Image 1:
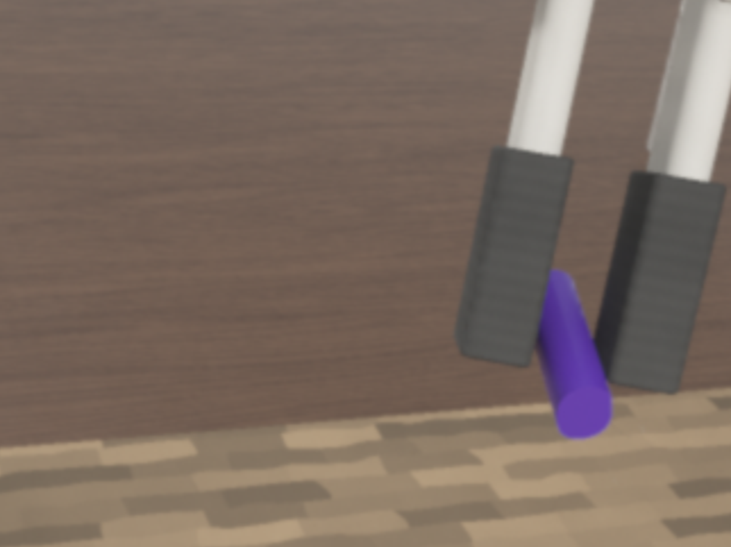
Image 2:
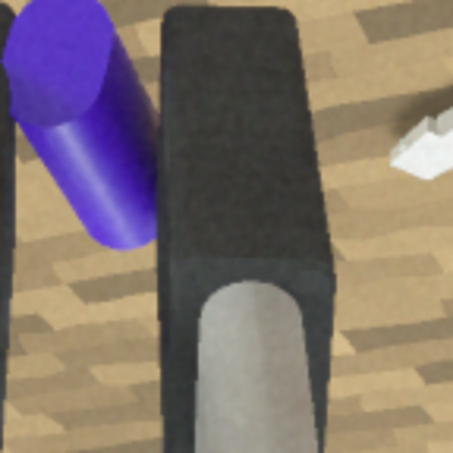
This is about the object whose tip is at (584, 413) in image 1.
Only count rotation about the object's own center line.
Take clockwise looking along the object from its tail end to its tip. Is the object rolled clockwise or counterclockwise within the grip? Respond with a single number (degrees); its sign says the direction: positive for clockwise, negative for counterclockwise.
12
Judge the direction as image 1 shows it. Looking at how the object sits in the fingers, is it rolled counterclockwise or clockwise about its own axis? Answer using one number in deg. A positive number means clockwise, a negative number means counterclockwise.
-12
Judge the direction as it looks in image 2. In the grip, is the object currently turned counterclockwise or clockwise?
clockwise
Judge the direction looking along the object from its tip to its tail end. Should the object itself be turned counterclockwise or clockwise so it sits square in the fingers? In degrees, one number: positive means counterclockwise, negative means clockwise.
-12
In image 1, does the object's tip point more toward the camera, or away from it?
toward
